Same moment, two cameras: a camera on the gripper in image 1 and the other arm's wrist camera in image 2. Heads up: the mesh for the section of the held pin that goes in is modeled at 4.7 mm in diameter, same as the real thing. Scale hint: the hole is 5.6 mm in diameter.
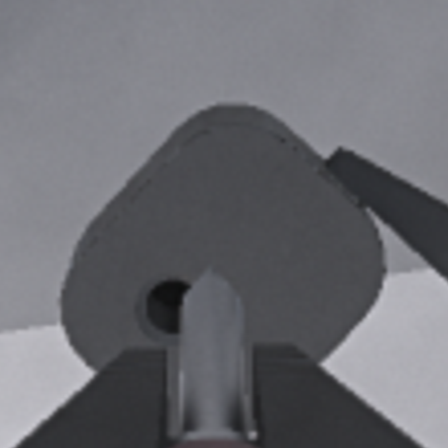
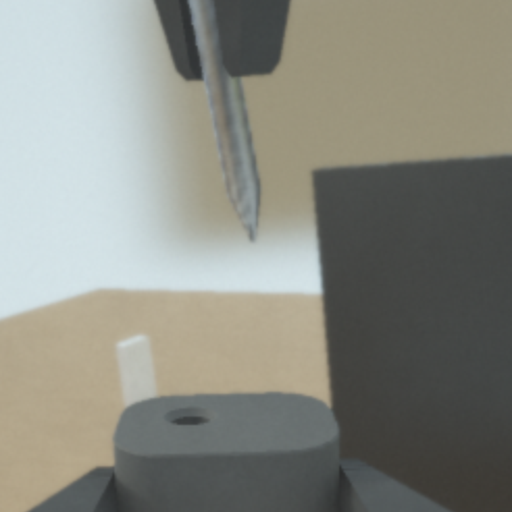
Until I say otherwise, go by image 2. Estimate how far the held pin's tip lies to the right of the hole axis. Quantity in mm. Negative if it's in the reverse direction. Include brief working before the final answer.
Tip at (253, 242), hole at (190, 416)
Gap along the axis ≈ 23.6 mm
Pushed straight in, it lands at (256, 405)
Its miss has a component of 66.3 px to the right
Scale that way ≈ 7.06 px/mm
Offset = 66.3 / 7.06 = 9.4 mm
=> +9.4
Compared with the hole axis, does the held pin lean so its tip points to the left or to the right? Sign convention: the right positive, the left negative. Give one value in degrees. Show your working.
Tip at (253, 242)
30 mm back along its center line: (209, 9)
If it were straight, that would be at (249, 7)
The difference has a component of 40.0 px to the left
At about 8.0 px/mm, that's 40.0 / 8.0 = 5.0 mm
Its tail end leans asin(5.0 / 30) = 10° that way, so its tip points to the right
=> +10
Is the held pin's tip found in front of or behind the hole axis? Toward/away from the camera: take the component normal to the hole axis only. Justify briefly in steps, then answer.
Image 2: tip at (253, 242), hole at (190, 416)
Image 1: tip at (211, 269), hole at (173, 309)
Let g be the gap along the axis, d the offset away from image 2's camera, and s the offset to the right in image 2
s ≈ 9.4 mm
In image 2 it looks 23.4 mm out along the axis: 0.95 g + 0.32 d - 0.01 s = 23.4
In image 1 it looks 3.0 mm across the axis (right is positive): -0.78 d + 0.63 s = 3.0
Solving: g = 23.5 mm, d = 3.7 mm
=> Behind
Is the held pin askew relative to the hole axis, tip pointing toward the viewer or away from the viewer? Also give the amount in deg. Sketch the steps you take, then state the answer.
If it were straight, the held pin would be seen about 83° from end-on
It's seen about 74° from end-on
Its tail end leans 83 - 74 = 9° toward the viewer, so its tip points away from the viewer
=> 9 degrees away
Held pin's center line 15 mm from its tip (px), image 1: (212, 355)
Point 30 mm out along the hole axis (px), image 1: (168, 401)
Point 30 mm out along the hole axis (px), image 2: (181, 198)
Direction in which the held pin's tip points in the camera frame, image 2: [0.19, 0.90, 0.39]
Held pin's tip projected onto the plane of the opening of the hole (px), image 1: (209, 214)
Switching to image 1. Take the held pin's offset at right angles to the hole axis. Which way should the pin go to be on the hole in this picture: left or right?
left
